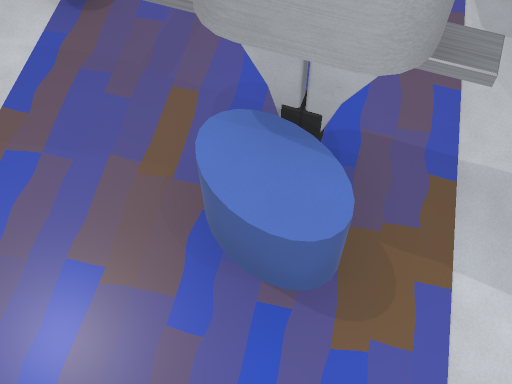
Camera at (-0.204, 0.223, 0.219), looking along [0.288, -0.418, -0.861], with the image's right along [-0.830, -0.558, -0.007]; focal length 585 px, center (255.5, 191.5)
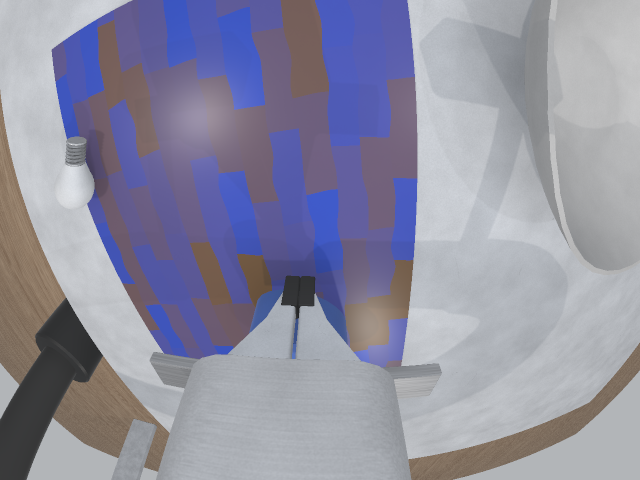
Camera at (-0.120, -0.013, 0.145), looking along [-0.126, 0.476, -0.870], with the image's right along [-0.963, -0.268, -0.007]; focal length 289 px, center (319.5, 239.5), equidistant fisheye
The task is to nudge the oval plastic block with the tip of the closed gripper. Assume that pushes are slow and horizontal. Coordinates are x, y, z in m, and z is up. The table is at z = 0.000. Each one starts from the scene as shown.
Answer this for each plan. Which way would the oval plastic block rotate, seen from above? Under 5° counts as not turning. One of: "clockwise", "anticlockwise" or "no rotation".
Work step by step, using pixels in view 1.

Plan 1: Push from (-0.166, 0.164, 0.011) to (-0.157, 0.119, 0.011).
Center of mass: (271, 201)
Path: (262, 313) to (306, 213)
Looking along the push, its line passes 0.013 m right of the center of mass.
Pushing on the right turns it counterclockwise.
Answer: anticlockwise

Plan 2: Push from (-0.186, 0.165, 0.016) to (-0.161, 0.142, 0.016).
Center of mass: (271, 201)
Path: (309, 341) to (285, 255)
The line of the push goes through the center of mass.
That leaves almost no lever to turn it.
Answer: no rotation

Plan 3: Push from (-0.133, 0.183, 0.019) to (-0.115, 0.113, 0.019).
Center of mass: (271, 201)
Path: (157, 299) to (228, 143)
Looking along the push, its line passes 0.026 m left of the center of mass.
Pushing on the left turns it clockwise.
Answer: clockwise
